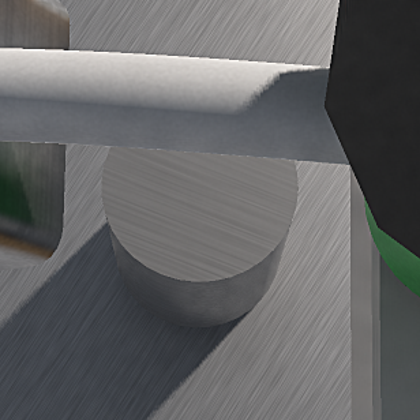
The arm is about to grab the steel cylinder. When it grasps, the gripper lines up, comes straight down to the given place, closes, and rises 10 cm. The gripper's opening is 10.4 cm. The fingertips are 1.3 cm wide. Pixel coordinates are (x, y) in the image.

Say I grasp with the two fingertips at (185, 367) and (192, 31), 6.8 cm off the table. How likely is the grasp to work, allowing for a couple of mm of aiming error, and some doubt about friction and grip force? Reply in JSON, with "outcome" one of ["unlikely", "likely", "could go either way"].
{"outcome": "could go either way"}
